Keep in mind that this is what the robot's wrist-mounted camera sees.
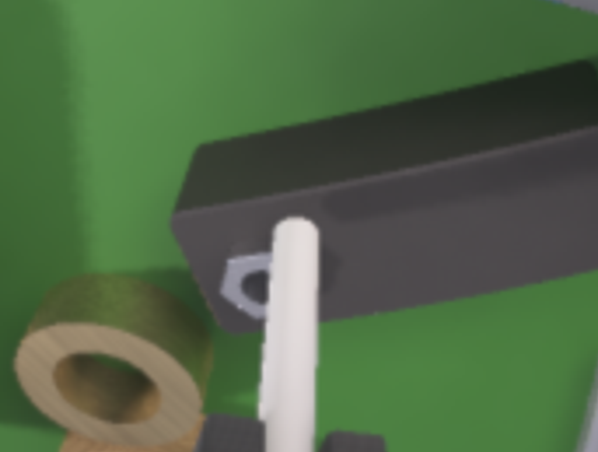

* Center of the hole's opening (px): [264, 288]
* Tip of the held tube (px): [296, 235]
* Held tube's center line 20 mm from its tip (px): [291, 324]
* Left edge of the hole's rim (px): [240, 283]
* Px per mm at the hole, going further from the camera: 4.3
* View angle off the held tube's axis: 38°
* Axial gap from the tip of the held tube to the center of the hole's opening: 1.4 mm
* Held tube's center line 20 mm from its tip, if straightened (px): [280, 327]
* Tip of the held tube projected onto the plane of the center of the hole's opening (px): [297, 230]

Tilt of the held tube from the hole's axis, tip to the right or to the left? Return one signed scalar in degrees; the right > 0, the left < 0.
-4

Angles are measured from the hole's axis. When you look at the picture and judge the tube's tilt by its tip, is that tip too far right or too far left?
The tip is too far left.

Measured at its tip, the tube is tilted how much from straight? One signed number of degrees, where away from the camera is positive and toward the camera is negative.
+3°

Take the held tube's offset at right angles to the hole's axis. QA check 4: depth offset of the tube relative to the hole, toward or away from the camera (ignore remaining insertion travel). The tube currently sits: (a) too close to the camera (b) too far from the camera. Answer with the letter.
a

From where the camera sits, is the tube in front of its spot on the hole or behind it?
in front

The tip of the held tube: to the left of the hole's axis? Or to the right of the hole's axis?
Right

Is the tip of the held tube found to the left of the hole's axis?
No
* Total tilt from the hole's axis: 5°
